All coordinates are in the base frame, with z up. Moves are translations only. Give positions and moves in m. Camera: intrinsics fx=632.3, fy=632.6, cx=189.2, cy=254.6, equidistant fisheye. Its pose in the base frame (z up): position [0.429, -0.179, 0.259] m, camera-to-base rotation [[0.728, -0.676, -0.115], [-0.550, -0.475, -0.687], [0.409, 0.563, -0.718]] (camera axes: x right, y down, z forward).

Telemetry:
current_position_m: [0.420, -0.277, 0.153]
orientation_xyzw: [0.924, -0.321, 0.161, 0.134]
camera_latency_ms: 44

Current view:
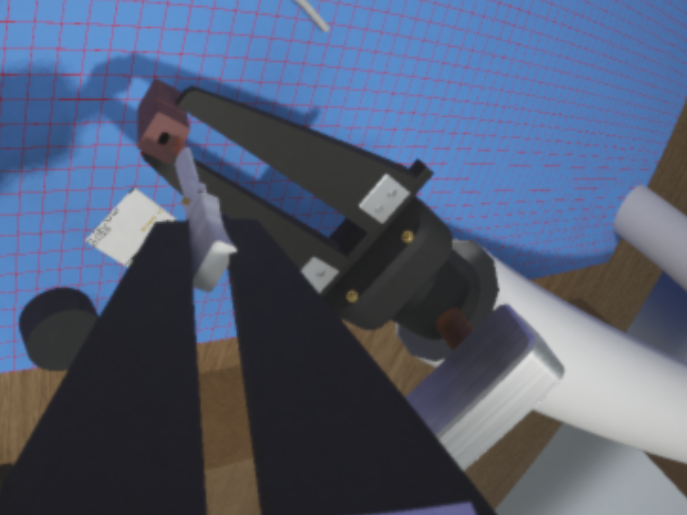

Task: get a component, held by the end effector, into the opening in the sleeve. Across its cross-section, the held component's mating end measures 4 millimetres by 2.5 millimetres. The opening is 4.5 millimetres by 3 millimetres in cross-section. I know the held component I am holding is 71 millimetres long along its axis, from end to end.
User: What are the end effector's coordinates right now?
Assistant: [0.420, -0.277, 0.153]

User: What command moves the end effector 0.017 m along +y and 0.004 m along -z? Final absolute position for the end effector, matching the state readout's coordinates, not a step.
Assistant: [0.420, -0.260, 0.149]
